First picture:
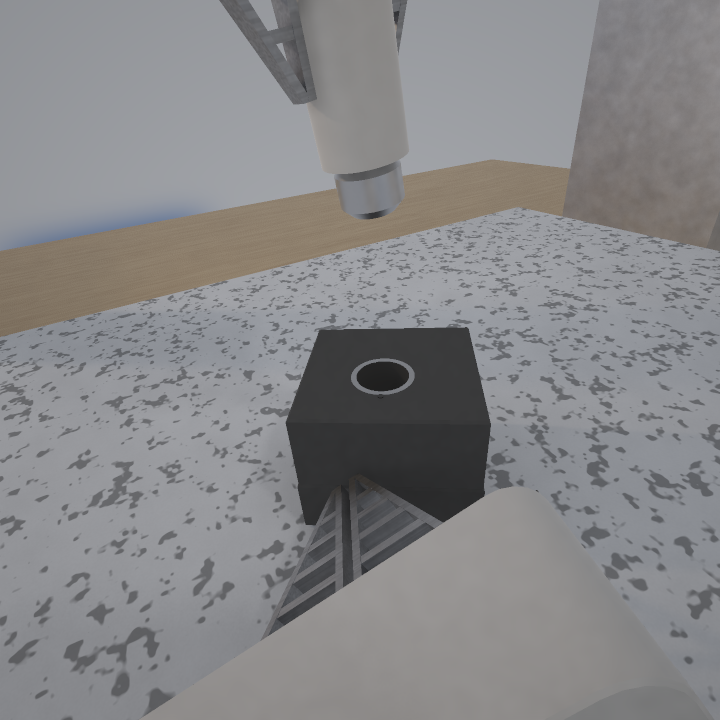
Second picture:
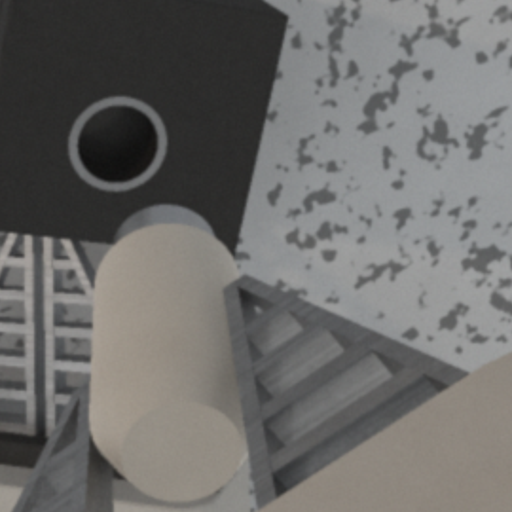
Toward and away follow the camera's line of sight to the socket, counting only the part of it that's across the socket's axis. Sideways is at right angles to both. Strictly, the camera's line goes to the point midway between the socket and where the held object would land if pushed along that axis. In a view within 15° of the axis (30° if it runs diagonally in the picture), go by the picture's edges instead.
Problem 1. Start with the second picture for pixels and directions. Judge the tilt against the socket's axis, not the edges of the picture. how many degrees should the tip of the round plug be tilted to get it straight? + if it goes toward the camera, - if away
-2.4°
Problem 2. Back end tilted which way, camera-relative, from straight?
Away from the camera.
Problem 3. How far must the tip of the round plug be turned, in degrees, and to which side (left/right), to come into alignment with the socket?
9.4 degrees, left
